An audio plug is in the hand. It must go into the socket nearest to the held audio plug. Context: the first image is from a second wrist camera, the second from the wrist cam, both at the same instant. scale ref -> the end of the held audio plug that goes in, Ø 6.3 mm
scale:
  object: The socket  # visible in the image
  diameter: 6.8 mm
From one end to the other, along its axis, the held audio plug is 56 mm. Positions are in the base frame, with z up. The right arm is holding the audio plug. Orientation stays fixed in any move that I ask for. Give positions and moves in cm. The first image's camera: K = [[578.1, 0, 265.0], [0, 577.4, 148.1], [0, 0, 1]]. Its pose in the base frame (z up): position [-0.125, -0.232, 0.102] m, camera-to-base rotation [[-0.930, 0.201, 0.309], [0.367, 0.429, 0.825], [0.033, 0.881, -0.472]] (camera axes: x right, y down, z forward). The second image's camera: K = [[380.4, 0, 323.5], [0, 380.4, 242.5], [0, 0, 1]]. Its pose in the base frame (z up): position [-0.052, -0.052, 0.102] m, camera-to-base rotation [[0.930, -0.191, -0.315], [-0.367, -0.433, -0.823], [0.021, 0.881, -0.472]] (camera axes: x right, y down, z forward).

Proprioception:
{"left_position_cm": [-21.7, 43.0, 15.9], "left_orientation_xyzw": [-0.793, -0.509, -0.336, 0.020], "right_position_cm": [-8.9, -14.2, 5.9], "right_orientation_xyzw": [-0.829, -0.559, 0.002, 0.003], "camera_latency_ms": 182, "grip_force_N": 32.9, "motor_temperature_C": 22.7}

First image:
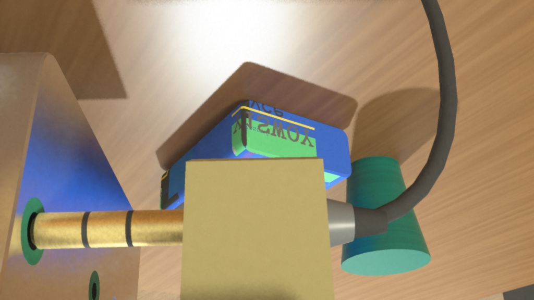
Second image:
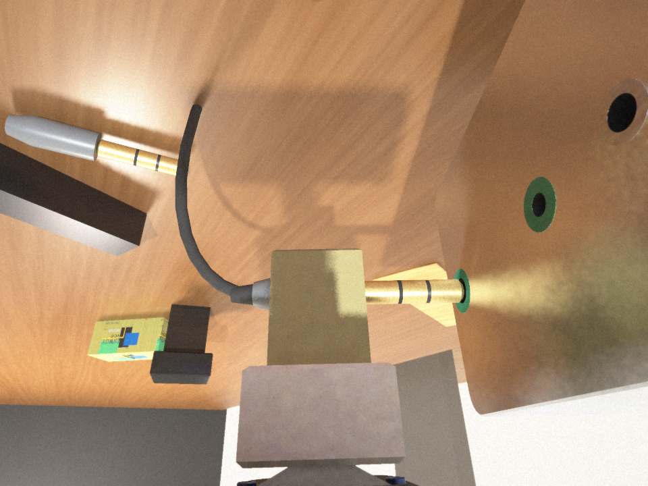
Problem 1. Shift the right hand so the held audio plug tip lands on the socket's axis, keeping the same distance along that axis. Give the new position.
[-8.9, -14.2, 5.9]

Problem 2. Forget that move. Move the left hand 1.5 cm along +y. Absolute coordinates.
[-21.7, 44.5, 15.9]
